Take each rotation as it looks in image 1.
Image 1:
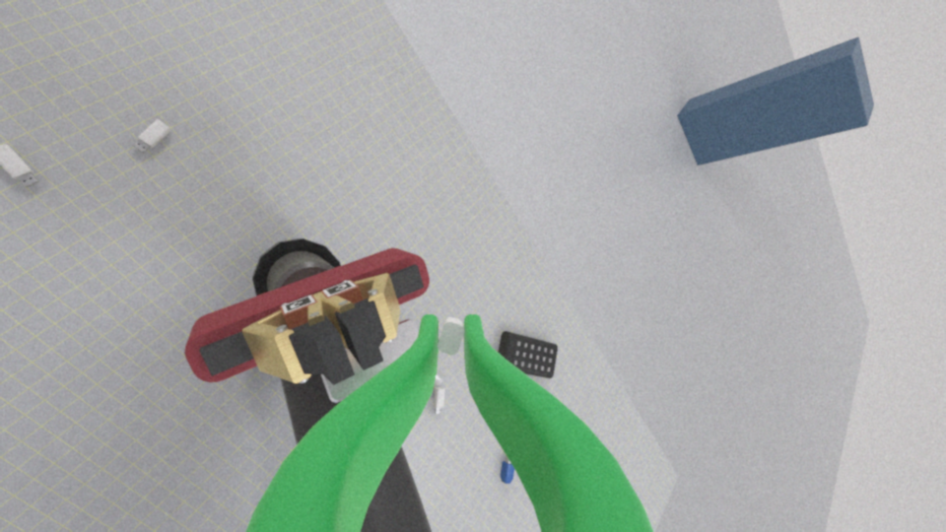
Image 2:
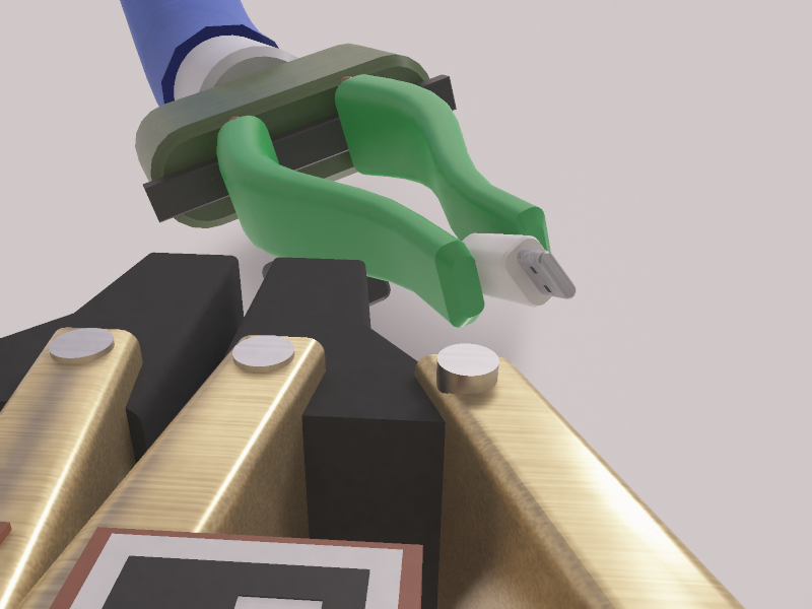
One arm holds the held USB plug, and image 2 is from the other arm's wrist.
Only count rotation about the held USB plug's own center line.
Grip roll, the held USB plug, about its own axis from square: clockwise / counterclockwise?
Clockwise
